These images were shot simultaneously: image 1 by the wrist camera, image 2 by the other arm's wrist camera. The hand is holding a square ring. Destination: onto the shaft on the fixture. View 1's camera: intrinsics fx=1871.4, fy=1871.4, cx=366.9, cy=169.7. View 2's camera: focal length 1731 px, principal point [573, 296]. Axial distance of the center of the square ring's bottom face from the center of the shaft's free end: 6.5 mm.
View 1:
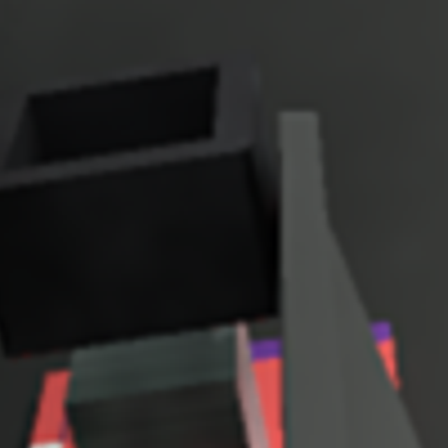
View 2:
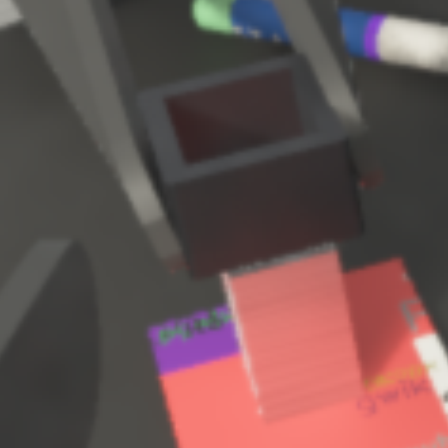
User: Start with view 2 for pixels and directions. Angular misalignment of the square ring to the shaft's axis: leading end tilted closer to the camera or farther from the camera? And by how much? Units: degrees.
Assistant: 0°

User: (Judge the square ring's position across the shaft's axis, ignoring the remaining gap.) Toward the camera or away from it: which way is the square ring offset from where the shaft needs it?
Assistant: Toward

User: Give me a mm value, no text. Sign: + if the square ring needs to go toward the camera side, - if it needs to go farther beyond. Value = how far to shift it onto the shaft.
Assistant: -2.4

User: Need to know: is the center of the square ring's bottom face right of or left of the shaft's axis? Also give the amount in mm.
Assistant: left, 0.6 mm
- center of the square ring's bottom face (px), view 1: [151, 277]
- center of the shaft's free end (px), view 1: [154, 348]
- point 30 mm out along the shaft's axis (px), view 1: [90, 61]
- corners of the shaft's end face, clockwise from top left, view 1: [79, 322], [239, 297], [236, 377], [62, 404]
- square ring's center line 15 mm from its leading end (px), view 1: [120, 136]
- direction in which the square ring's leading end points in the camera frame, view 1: [0.15, 0.91, 0.40]
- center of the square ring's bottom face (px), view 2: [261, 210]
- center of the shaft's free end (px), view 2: [271, 235]
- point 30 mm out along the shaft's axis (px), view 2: [233, 66]
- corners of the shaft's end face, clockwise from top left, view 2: [208, 219], [311, 193], [336, 251], [229, 279]
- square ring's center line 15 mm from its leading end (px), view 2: [242, 126]
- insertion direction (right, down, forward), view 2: [0.07, 0.77, 0.63]
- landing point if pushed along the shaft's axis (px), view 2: [269, 245]
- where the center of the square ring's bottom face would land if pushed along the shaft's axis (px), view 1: [164, 335]
